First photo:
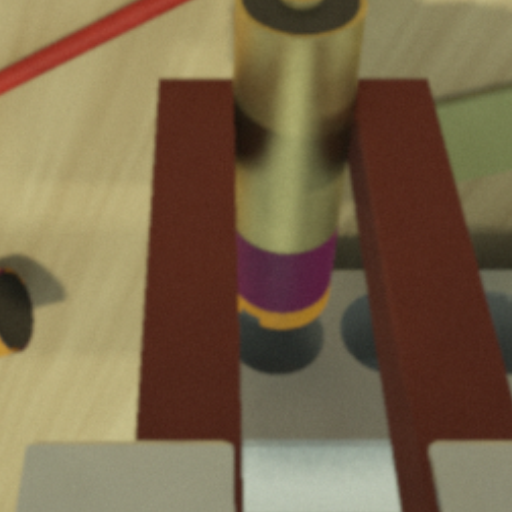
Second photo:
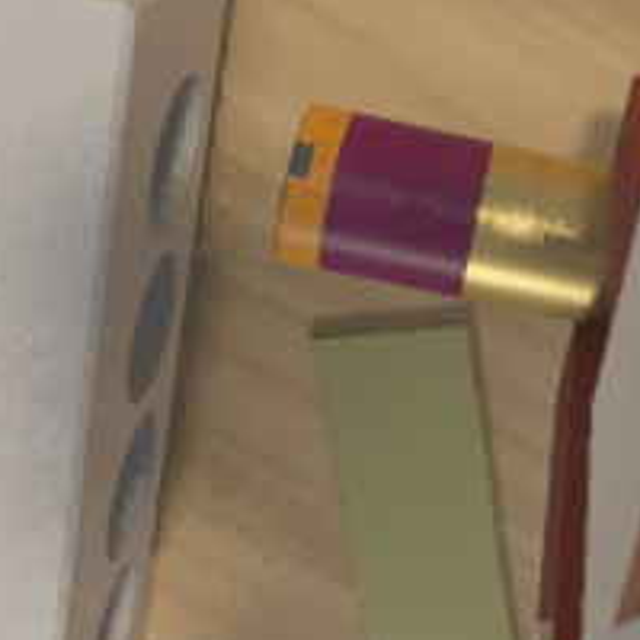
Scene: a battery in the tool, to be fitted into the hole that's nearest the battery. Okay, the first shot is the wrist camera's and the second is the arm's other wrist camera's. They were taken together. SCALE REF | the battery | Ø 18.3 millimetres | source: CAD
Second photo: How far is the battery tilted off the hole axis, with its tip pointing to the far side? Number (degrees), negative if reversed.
-0.1

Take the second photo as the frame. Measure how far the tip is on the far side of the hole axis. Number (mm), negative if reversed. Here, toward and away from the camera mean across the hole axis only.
0
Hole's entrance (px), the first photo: [275, 331]
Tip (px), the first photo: [278, 287]
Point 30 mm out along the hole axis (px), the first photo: [283, 229]
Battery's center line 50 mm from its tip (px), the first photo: [294, 79]
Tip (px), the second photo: [296, 181]
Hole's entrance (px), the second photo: [175, 155]
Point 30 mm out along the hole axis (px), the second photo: [438, 211]
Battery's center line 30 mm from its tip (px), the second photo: [555, 236]
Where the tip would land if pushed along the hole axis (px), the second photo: [176, 155]
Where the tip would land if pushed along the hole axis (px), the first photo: [275, 331]
